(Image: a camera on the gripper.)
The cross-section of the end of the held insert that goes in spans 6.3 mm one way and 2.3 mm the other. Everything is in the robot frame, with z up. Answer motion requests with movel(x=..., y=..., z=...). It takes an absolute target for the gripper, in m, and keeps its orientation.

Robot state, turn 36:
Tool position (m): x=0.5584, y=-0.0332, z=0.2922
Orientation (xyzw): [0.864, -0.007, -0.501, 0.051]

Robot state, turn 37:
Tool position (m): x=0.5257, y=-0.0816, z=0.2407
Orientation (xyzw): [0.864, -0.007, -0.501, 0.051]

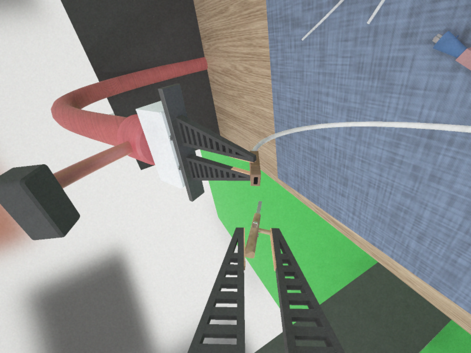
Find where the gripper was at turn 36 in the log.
x=0.5584, y=-0.0332, z=0.2922
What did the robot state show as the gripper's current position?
x=0.5257, y=-0.0816, z=0.2407
